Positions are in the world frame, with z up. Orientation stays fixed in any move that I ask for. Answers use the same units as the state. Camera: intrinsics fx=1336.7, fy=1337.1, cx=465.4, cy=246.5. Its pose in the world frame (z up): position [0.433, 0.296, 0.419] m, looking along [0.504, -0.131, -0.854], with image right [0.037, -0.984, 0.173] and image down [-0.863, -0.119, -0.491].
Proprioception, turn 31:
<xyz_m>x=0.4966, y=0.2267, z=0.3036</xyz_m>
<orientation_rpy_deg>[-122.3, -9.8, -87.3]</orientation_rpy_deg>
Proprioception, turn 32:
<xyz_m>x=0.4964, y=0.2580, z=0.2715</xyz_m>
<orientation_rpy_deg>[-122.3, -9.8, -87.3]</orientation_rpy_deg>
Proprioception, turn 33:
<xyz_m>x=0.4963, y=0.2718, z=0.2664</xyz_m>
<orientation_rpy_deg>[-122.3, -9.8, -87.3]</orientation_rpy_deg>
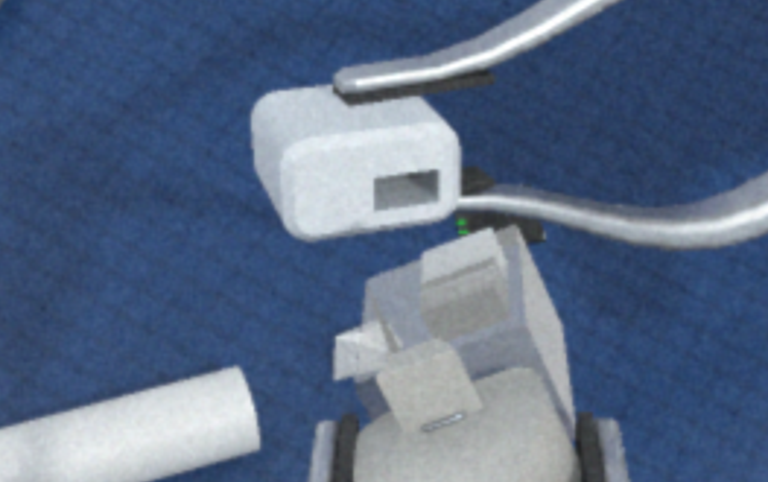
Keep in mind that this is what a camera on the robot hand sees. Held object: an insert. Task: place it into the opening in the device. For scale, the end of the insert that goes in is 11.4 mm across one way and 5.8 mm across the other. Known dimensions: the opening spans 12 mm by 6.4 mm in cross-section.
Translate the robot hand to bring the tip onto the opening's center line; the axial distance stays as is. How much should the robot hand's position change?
x=-0.0010, y=-0.0004, z=-0.0015

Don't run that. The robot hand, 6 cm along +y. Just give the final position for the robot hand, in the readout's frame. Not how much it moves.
x=0.4963, y=0.3318, z=0.2664

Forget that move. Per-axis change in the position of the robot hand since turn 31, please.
x=-0.0003, y=0.0451, z=-0.0372
